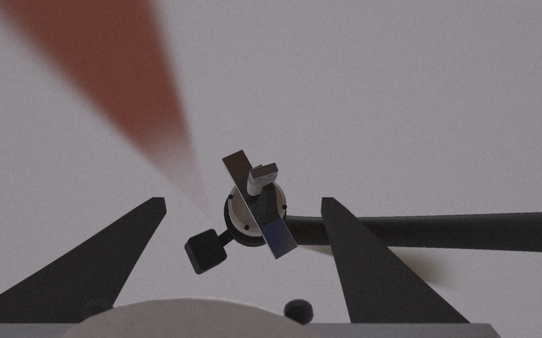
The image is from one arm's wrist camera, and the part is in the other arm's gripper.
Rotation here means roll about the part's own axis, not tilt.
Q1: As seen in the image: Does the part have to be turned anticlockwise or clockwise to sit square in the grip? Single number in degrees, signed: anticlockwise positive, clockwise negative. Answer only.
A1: 9
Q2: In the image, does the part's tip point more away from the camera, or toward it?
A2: toward
